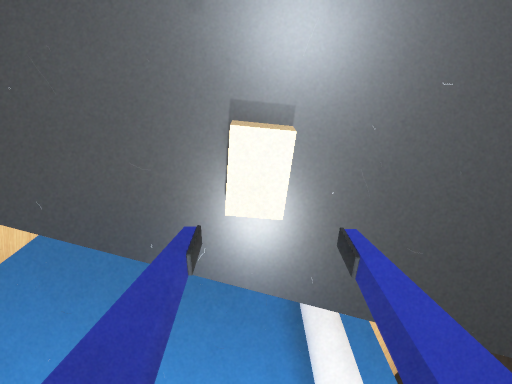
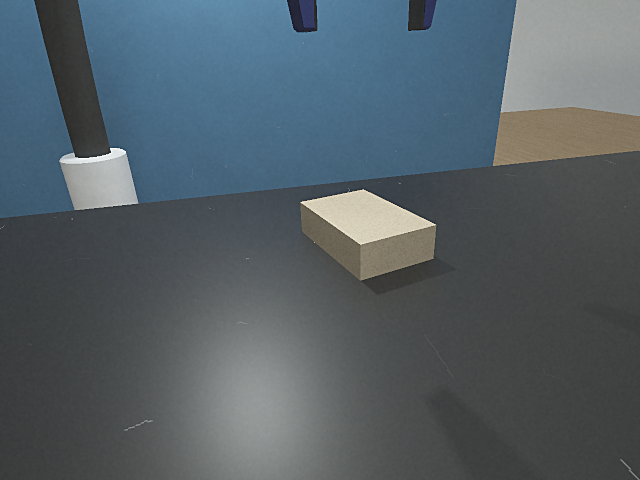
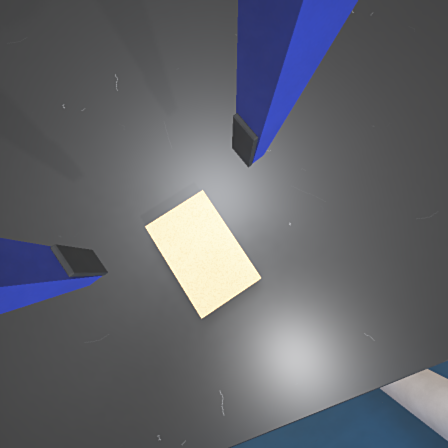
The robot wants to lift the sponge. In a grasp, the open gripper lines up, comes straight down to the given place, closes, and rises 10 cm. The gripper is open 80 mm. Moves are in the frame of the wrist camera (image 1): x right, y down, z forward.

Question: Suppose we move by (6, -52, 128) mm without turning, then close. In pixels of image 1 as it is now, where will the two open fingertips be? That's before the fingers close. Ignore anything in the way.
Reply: (232, 166) and (307, 167)

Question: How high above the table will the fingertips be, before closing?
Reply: 18 mm

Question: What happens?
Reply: A finger hits the sponge on the way in.

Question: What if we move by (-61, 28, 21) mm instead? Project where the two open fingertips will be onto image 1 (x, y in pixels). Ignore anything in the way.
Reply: (116, 270) and (236, 272)

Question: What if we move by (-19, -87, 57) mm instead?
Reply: (192, 114) and (292, 116)

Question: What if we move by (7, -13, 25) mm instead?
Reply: (220, 209) and (337, 211)

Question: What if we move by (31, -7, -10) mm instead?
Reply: (255, 223) and (400, 226)
